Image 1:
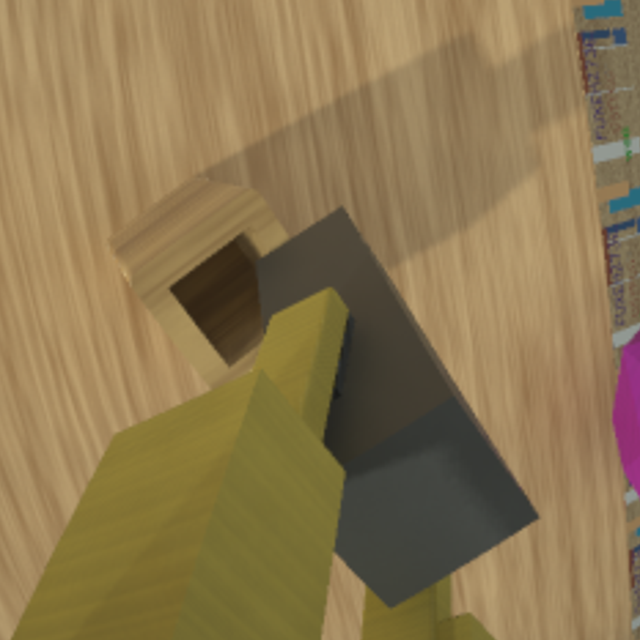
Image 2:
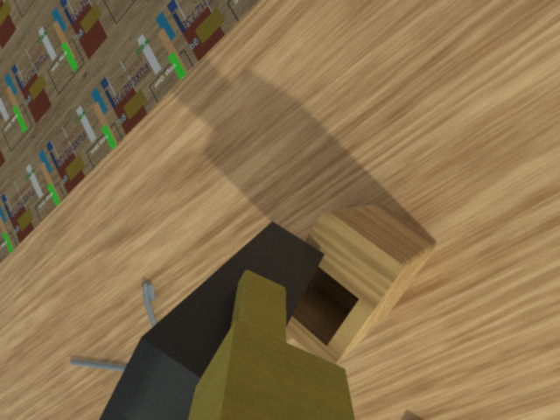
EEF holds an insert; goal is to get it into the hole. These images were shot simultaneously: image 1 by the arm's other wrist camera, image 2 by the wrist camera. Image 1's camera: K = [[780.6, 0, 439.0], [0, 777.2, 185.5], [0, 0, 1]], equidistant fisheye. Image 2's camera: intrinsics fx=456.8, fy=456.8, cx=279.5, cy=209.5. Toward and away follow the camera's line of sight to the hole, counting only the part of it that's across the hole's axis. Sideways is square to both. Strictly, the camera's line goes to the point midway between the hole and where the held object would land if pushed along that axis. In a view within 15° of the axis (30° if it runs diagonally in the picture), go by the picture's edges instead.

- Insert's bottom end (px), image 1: (326, 274)
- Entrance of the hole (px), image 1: (239, 297)
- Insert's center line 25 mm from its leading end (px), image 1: (342, 315)
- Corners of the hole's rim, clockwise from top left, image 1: (167, 288), (251, 224), (308, 305), (229, 368)
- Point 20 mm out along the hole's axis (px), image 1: (264, 316)
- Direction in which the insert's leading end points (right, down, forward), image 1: [-0.25, -0.21, 0.94]
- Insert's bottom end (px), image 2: (283, 261)
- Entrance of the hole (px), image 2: (318, 302)
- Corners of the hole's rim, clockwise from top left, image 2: (309, 259), (359, 298), (326, 346), (280, 306)
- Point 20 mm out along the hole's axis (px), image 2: (293, 316)
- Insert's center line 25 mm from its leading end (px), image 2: (264, 286)
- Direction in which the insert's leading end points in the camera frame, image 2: [0.25, -0.22, 0.94]
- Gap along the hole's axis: 5.2 mm
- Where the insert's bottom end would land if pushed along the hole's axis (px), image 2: (290, 259)
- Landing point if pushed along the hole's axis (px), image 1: (318, 270)

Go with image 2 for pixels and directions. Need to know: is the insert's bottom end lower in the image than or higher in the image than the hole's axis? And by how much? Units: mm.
19.0 mm higher

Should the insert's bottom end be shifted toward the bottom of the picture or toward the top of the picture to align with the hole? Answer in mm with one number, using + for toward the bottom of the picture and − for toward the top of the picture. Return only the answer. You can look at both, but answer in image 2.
19.0

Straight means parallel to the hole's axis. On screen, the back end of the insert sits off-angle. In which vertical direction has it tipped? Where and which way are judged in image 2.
Down

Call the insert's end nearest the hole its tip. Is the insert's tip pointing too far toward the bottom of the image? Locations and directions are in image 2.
No

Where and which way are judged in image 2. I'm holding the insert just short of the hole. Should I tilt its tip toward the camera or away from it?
Toward the camera.

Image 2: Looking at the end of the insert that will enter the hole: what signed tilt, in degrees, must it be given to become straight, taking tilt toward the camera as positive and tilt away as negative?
8°

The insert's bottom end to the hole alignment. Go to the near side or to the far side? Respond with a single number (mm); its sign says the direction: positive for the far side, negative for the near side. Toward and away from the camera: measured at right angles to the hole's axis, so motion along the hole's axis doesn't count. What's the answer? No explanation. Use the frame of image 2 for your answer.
-3.7

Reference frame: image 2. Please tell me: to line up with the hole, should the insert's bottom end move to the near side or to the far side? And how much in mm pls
3.7 mm to the near side

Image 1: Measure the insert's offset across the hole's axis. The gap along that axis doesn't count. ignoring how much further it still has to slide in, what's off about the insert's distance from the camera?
it's too far

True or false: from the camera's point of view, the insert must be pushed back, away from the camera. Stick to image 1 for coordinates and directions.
False
